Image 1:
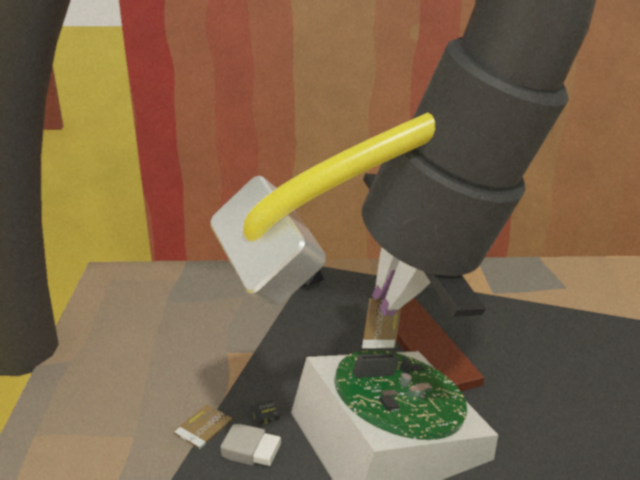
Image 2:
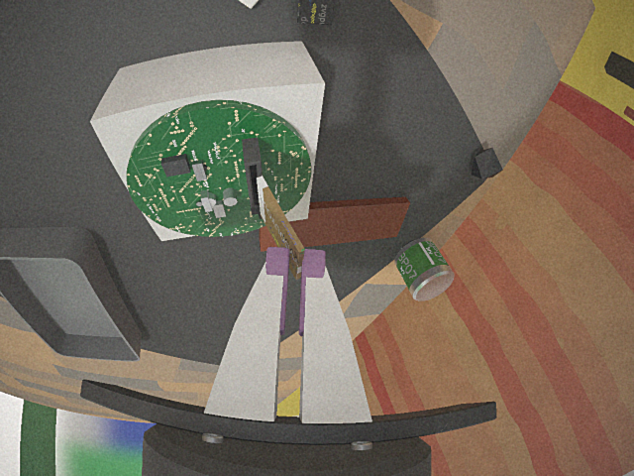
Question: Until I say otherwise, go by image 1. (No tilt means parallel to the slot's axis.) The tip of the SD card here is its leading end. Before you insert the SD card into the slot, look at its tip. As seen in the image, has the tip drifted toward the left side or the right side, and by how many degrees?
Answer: The right side, 9 degrees
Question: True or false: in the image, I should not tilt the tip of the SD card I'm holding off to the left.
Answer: False
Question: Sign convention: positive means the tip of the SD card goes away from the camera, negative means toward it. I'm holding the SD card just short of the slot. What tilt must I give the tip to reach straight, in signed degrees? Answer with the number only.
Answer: 14
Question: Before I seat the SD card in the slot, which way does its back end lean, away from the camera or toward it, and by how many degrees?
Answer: Away from the camera, by 14 degrees.
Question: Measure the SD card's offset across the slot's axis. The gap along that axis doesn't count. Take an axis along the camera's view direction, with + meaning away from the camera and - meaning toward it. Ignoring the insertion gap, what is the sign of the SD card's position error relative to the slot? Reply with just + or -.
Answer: +
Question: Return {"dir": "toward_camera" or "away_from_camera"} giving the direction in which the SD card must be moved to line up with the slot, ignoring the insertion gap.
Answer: {"dir": "toward_camera"}
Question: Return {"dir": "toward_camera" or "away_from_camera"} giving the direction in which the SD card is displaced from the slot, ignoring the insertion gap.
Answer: {"dir": "away_from_camera"}
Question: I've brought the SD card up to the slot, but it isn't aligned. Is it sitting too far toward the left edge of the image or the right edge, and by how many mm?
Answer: The left edge, 2 mm
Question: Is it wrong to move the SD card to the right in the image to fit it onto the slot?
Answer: No
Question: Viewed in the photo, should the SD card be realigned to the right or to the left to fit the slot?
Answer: Right
